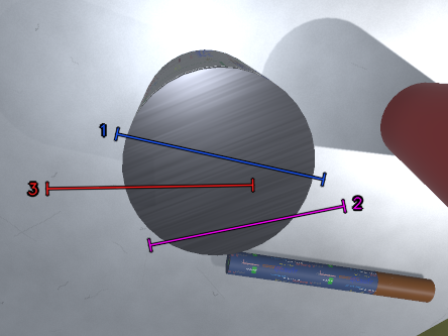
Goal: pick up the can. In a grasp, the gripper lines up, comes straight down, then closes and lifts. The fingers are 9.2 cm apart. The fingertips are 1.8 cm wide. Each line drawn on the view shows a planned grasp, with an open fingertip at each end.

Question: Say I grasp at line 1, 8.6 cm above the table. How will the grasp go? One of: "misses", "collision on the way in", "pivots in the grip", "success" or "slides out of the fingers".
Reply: success
